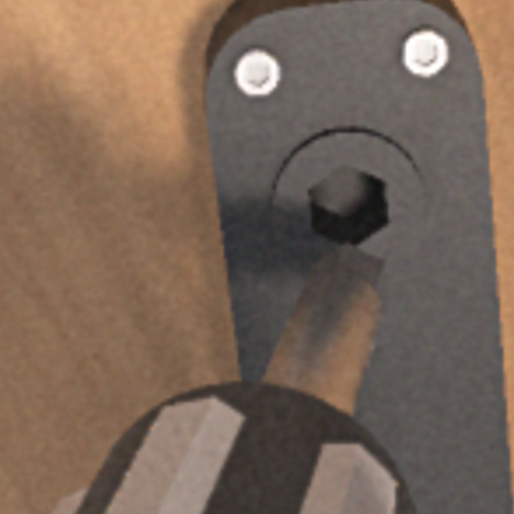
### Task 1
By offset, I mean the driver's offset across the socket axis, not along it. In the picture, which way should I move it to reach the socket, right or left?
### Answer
right
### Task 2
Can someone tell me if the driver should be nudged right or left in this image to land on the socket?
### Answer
It should be nudged right.
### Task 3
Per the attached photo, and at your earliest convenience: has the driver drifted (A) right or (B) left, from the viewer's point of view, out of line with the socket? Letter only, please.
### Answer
B
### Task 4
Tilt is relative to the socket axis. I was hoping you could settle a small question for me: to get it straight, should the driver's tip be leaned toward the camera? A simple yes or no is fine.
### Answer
Yes
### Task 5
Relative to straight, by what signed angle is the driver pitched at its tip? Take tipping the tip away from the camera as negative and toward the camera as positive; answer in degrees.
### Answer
-6°
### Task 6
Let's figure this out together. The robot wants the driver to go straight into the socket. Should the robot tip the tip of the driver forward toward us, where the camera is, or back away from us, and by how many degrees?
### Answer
Forward toward us, 6 degrees.
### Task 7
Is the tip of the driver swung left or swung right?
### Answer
It's swung right.
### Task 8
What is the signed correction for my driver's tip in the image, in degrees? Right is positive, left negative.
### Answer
-9°
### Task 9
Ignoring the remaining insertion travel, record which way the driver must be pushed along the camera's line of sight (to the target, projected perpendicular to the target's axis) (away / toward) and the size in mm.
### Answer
Toward, 3 mm
